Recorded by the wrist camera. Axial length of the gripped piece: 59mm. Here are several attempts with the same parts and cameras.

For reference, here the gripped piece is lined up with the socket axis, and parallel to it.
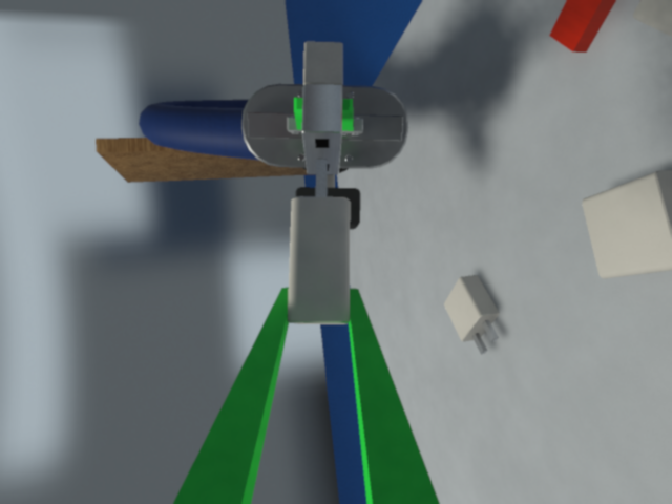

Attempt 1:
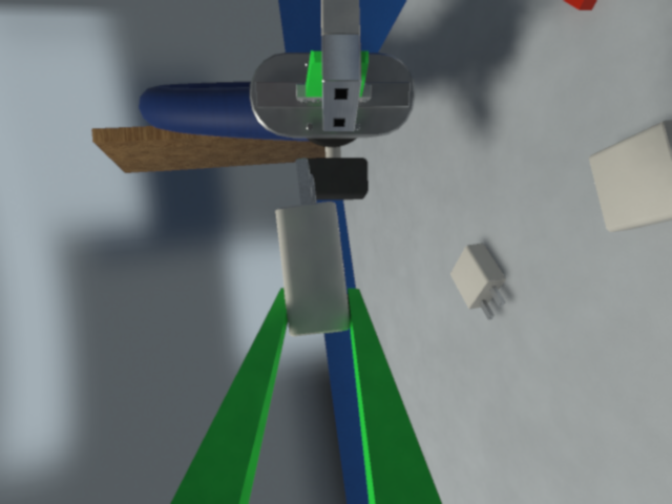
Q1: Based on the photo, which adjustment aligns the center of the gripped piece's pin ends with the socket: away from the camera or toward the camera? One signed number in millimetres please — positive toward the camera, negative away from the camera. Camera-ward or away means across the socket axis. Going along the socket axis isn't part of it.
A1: -6.5

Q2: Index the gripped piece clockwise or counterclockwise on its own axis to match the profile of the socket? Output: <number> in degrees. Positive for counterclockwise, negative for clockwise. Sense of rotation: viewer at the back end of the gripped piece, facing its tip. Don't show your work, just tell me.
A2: -3
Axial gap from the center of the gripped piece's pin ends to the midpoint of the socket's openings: 28.6 mm

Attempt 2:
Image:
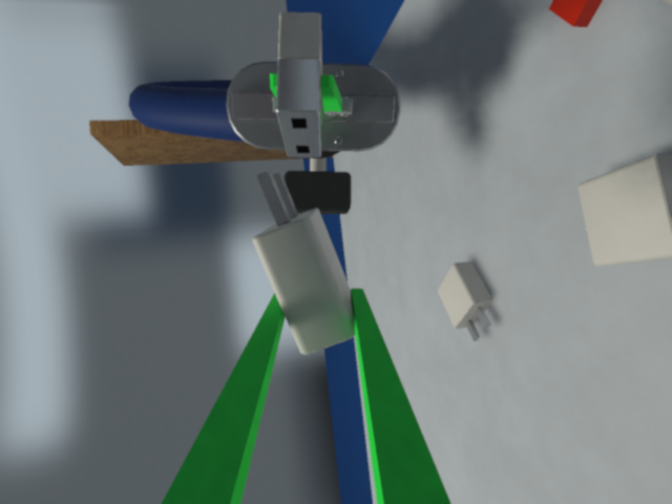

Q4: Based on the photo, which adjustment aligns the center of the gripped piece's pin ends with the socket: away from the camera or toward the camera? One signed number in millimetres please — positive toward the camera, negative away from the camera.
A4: -5.1

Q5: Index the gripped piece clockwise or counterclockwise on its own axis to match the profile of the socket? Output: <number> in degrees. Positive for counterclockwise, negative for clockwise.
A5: -6
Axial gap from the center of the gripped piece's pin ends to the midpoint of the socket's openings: 17.0 mm

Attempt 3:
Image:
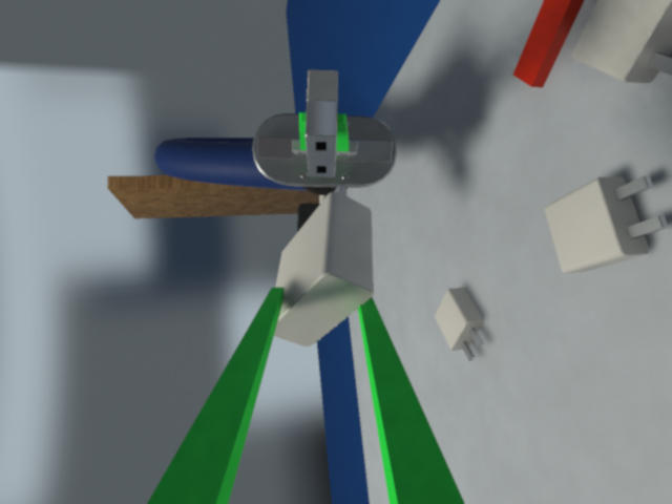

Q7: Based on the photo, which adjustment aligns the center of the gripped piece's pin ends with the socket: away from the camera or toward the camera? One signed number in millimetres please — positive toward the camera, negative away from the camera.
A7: -6.6

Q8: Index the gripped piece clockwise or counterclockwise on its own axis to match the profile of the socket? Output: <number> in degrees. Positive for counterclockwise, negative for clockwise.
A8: 30
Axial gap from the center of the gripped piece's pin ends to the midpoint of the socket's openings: 28.9 mm

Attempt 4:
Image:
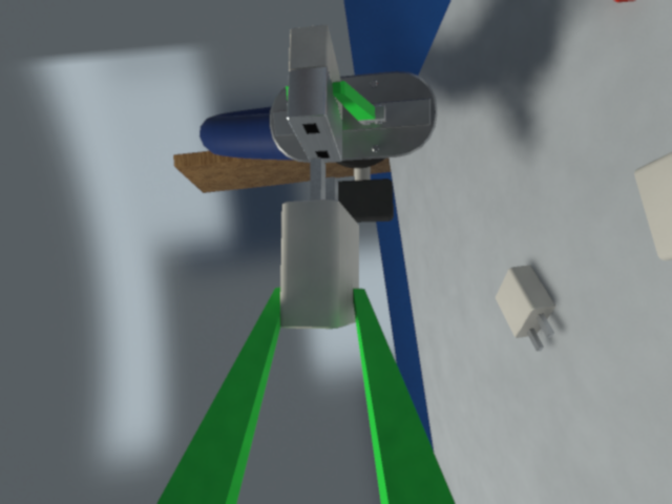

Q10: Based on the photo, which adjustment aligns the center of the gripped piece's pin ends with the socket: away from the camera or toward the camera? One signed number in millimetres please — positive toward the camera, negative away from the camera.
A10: -0.7

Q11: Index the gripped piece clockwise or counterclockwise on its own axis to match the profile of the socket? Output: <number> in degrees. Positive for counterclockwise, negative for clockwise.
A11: -3
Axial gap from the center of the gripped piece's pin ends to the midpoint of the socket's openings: 12.0 mm

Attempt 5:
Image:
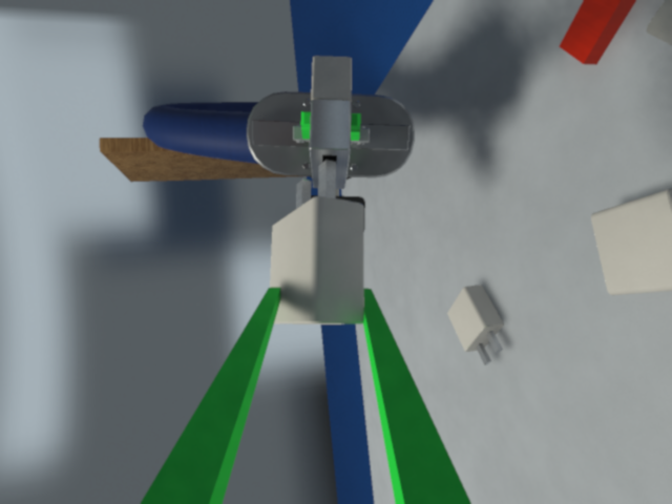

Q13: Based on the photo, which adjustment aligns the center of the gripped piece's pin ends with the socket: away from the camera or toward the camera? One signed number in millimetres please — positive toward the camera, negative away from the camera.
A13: 1.4

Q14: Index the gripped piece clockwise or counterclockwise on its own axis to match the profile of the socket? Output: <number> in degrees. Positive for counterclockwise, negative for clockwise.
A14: 27
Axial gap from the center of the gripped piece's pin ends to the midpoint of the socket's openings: 0.2 mm

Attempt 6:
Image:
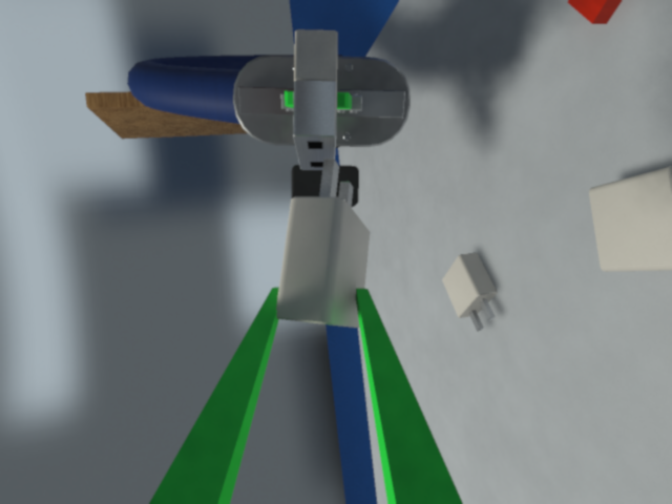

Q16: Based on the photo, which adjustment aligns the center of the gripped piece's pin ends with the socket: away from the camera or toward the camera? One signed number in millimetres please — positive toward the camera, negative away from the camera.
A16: 7.9

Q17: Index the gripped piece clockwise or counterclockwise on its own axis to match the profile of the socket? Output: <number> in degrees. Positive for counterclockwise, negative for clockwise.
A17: -18
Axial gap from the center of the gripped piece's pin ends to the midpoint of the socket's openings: 4.4 mm

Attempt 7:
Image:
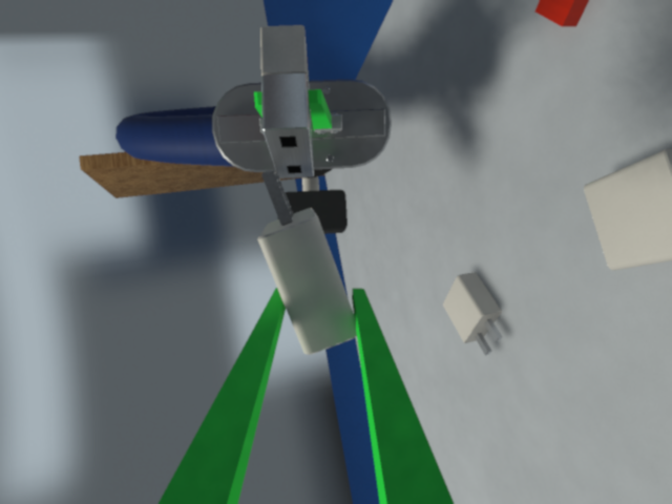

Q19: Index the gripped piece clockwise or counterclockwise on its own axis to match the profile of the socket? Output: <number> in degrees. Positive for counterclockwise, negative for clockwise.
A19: 0
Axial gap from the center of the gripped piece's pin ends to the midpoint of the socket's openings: 5.6 mm
